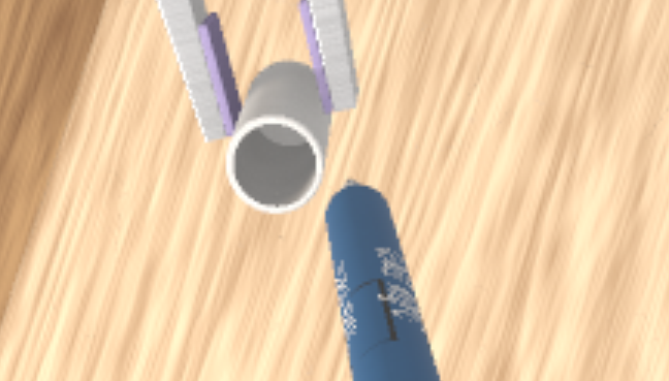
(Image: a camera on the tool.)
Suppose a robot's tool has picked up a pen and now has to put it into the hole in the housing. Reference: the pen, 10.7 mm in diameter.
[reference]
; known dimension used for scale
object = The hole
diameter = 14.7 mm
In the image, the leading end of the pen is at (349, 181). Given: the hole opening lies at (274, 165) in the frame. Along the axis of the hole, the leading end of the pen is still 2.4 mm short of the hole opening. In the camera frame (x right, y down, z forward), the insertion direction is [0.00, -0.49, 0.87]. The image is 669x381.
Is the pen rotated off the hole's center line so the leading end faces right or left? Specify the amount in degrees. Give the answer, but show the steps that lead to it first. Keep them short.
Leading end at (349, 181)
50 mm back along its center line: (371, 275)
If it were straight, that would be at (341, 275)
The difference has a component of 29.3 px right
At about 6.8 px/mm, that's 29.3 / 6.8 = 4.3 mm
Its back end leans asin(4.3 / 50) = 5° that way, so its leading end points left
Answer: left, 5°

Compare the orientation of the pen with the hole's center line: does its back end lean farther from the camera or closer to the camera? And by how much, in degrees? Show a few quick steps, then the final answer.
Leading end at (349, 181)
50 mm back along its center line: (371, 275)
If it were straight, that would be at (341, 275)
The difference has a component of 5.5 px closer to the camera
At about 6.53 px/mm, that's 5.5 / 6.53 = 0.8 mm
Its back end leans asin(0.8 / 50) = 1° that way, so its leading end points farther from the camera
Answer: closer, 1°

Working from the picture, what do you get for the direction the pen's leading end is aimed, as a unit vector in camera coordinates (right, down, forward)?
[-0.09, -0.49, 0.87]

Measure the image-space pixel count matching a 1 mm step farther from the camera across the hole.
5.6

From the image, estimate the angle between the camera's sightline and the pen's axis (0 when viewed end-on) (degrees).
16°

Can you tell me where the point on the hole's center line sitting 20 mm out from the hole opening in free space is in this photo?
(266, 198)

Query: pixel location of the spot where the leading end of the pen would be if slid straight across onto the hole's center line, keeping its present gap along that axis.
(274, 169)
